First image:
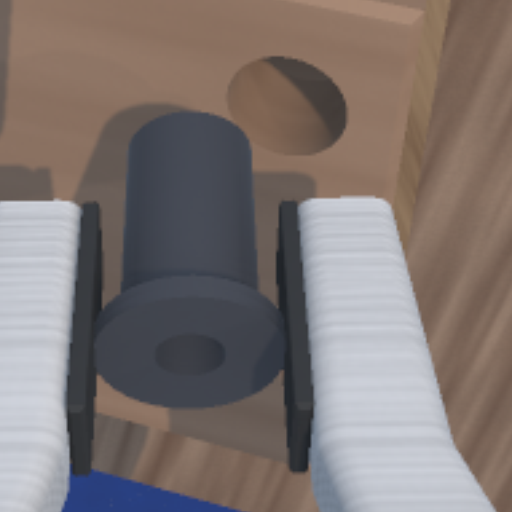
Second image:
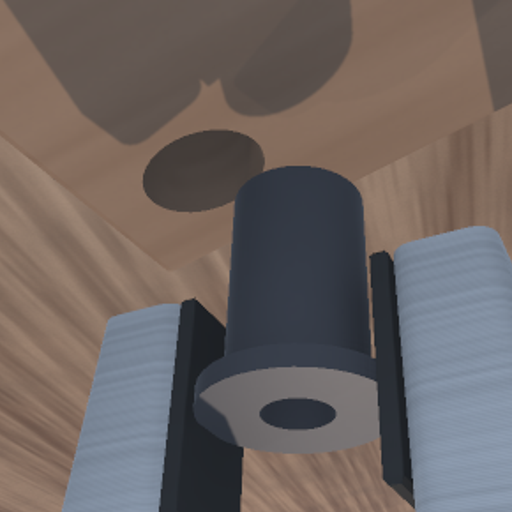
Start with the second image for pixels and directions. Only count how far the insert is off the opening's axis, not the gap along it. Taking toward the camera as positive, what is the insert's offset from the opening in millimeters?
2.2 mm
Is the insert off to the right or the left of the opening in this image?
The right
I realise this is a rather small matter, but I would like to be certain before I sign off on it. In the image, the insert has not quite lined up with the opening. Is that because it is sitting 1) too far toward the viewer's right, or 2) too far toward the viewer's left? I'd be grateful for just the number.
1
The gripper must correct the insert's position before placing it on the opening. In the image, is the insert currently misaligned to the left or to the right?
To the right
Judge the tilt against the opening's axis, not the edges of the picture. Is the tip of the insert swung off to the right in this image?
Yes.
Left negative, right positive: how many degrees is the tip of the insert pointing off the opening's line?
17°
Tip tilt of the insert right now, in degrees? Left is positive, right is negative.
-17°
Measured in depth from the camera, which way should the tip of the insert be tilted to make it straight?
Toward the camera
